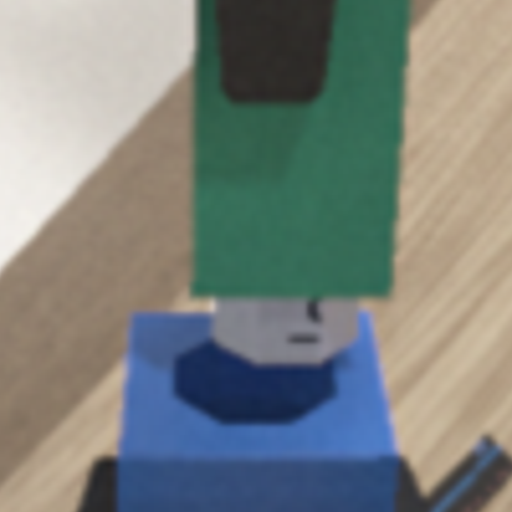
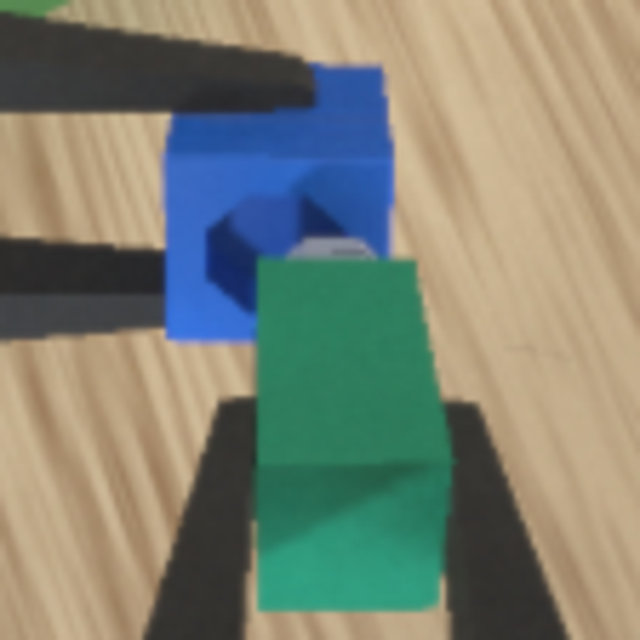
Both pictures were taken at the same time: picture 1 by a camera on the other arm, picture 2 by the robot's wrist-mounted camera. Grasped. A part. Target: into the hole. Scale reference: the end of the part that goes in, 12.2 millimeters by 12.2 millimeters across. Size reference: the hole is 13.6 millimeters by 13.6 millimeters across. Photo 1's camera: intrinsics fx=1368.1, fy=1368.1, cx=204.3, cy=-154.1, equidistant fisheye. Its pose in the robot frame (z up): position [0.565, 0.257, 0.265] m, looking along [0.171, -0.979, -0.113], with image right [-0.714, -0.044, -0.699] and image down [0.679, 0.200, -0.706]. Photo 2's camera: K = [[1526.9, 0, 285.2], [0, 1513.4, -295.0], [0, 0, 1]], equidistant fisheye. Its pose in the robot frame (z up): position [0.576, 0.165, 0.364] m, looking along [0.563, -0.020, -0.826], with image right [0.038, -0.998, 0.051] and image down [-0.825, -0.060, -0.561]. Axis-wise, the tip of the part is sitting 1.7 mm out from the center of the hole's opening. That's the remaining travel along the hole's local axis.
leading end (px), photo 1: (284, 328)
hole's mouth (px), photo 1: (254, 376)
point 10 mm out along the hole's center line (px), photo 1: (257, 275)
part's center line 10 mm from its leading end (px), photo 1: (288, 225)
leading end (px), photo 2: (329, 289)
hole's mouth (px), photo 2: (277, 256)
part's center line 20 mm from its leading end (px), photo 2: (340, 413)
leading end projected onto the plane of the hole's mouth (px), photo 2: (329, 280)
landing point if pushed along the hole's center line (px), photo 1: (283, 344)
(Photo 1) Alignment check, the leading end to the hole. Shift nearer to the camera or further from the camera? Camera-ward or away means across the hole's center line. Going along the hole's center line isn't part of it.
nearer
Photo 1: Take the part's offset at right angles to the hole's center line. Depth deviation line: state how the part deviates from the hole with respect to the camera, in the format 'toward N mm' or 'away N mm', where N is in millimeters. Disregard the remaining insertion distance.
away 5 mm
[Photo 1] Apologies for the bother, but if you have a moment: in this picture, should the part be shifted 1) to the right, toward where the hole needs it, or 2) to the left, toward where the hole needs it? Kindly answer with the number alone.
2
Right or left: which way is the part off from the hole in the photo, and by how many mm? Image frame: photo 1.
Right, 2 mm
